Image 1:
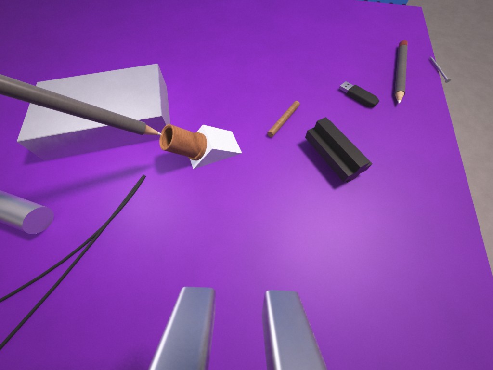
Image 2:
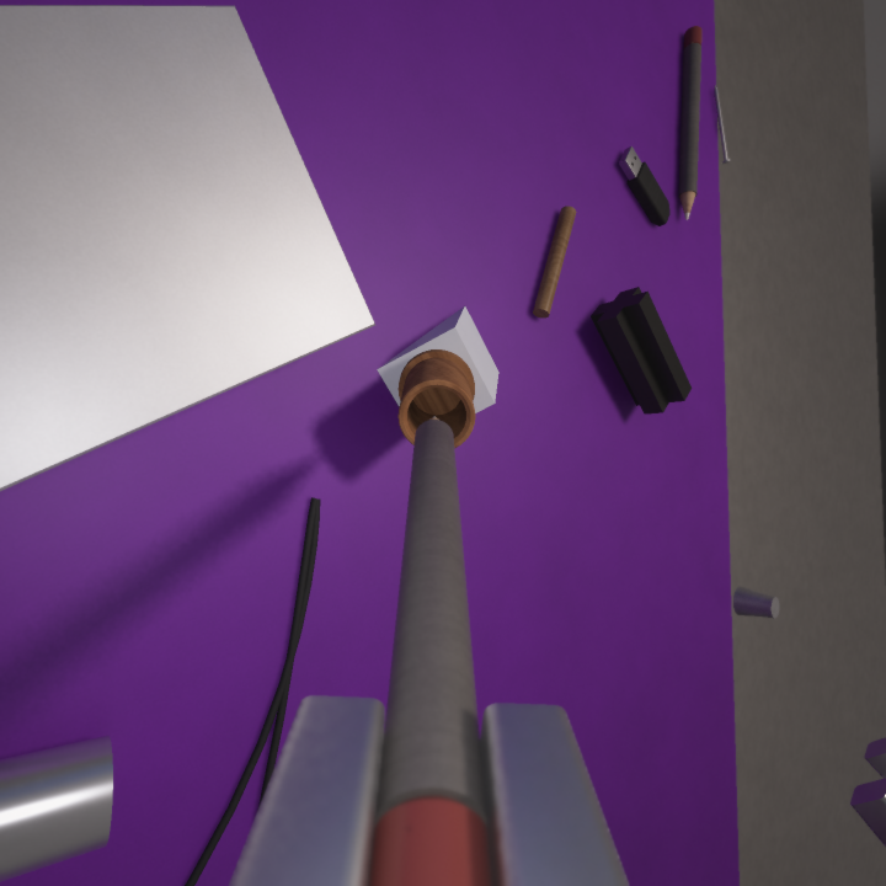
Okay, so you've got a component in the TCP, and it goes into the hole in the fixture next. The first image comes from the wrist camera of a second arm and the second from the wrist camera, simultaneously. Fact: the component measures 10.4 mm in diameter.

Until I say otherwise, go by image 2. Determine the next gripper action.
It's lined up and straight, so slide it straight in.

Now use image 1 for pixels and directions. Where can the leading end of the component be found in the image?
(161, 134)

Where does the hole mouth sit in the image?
(166, 137)

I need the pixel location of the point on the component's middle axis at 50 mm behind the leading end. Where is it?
(93, 113)

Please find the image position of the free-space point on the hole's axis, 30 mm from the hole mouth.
(130, 126)

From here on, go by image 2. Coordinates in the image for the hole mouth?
(436, 417)

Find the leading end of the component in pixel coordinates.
(434, 418)

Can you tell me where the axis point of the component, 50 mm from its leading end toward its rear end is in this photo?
(433, 497)

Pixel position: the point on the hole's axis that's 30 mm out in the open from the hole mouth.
(437, 456)

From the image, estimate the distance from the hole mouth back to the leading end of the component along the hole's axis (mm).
3.9 mm

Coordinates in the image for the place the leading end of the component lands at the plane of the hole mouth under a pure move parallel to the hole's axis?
(434, 413)

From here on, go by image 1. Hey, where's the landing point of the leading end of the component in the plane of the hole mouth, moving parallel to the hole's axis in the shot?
(165, 135)
